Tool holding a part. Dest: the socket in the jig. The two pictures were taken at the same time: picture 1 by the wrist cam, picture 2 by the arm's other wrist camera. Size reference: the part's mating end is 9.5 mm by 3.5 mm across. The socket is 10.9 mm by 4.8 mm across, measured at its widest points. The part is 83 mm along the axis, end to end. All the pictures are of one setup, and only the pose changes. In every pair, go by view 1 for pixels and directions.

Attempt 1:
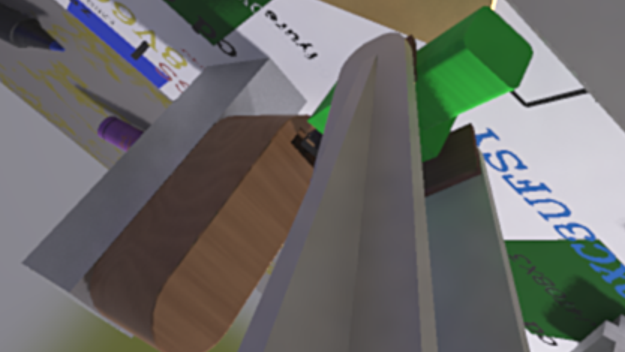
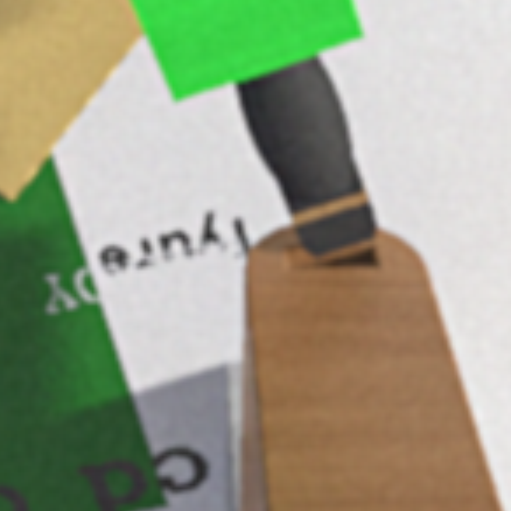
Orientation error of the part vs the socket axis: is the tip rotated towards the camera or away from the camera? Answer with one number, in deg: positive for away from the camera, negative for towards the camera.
+17

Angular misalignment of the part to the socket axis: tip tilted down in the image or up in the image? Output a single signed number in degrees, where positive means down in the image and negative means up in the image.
+13

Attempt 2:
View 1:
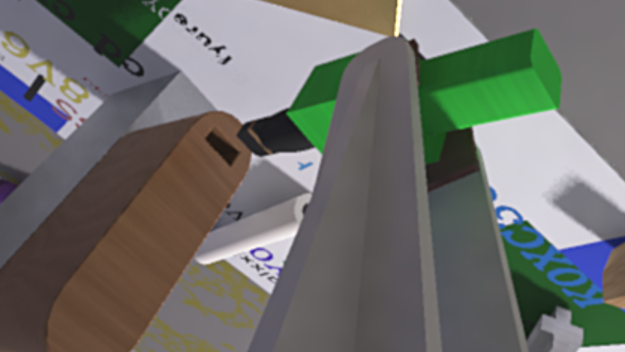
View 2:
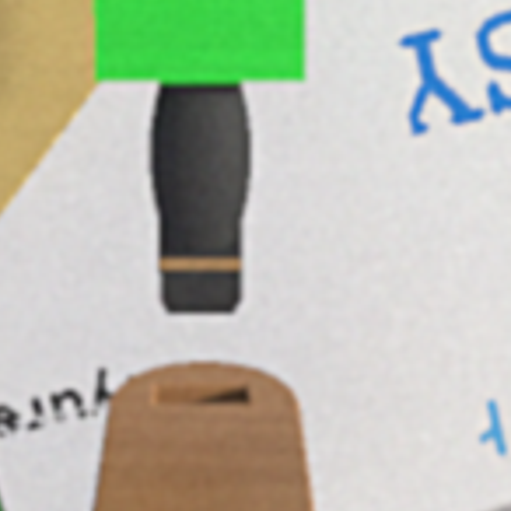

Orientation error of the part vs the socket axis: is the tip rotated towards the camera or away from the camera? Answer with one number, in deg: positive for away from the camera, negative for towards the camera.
-2

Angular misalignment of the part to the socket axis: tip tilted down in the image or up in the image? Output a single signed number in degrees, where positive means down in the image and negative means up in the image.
+2

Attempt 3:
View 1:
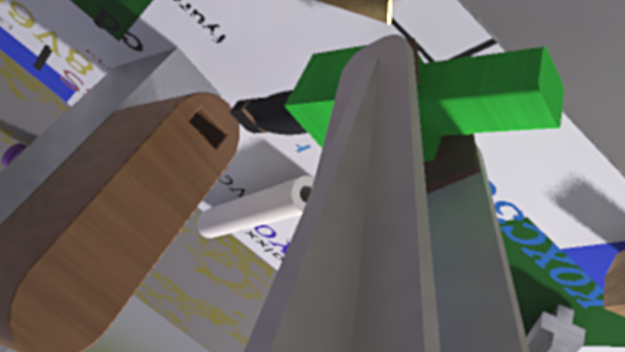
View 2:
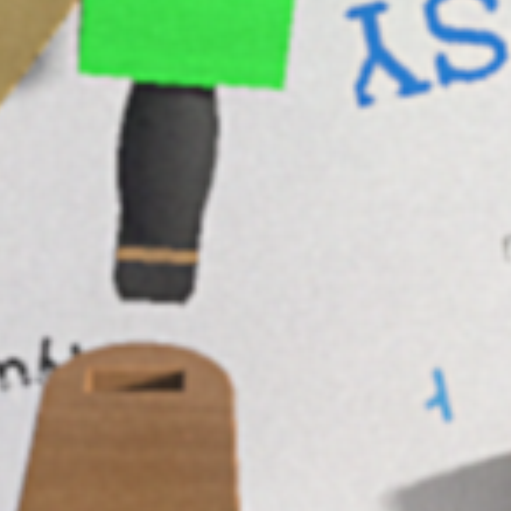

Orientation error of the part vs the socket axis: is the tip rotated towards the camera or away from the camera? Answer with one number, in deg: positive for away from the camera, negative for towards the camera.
-7

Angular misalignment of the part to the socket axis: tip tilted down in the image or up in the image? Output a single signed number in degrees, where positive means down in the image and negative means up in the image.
-2

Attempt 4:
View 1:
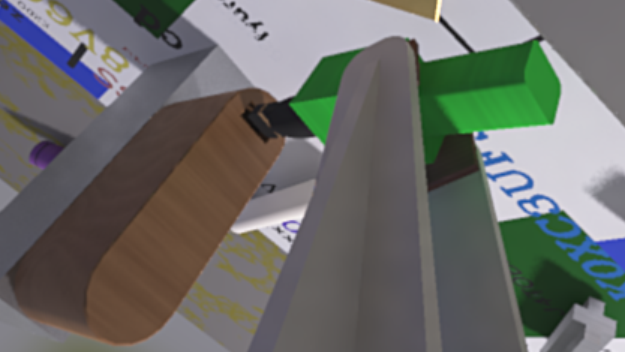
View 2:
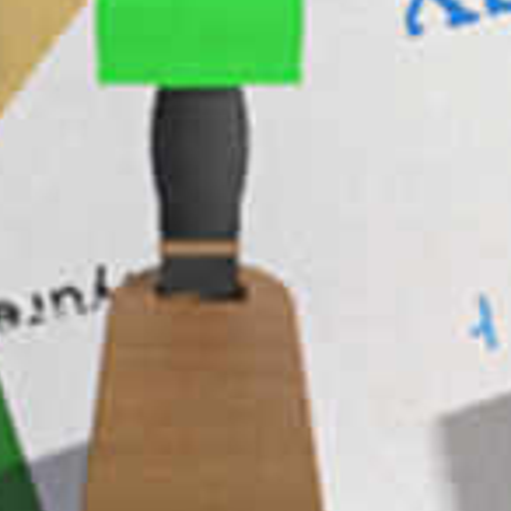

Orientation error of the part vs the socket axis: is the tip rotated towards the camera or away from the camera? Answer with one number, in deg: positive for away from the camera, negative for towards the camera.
0

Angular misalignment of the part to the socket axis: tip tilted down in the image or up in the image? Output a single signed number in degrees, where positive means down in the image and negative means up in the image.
0
